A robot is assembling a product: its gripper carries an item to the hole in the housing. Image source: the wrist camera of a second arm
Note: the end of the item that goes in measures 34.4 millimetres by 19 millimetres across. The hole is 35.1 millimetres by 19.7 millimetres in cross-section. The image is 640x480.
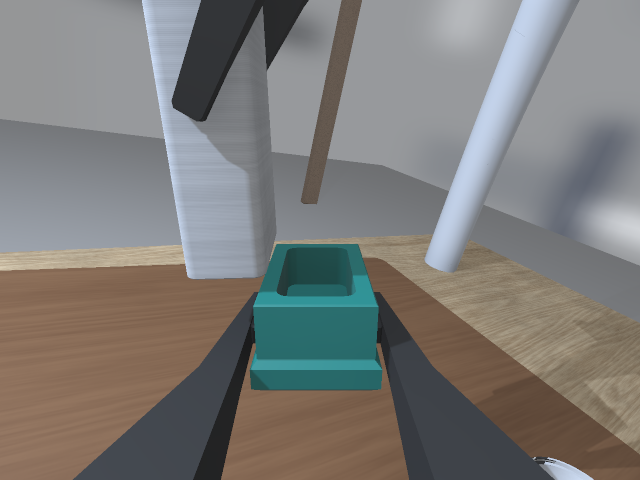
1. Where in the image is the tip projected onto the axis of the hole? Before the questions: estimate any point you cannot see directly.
(316, 251)
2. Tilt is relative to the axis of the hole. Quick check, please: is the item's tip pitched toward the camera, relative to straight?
No
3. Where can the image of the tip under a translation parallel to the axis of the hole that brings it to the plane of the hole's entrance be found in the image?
(239, 268)
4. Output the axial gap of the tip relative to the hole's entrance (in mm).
5.1
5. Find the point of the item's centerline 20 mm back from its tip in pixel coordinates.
(231, 180)
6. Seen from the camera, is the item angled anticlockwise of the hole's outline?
Yes
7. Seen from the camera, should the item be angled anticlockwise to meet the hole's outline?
No
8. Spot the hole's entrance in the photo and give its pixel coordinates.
(316, 267)
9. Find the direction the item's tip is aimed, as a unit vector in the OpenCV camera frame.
[0.01, 0.93, 0.36]
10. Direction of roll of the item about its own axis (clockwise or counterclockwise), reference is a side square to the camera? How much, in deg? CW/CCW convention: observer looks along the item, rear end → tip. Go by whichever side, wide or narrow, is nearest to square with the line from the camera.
13° clockwise
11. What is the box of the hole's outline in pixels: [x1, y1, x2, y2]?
[274, 247, 357, 296]
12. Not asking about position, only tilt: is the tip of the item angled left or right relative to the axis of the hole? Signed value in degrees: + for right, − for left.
1
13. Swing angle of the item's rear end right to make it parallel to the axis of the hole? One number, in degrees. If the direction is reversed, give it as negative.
1
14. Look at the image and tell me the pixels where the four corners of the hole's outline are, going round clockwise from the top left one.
(287, 247), (346, 247), (357, 296), (274, 296)
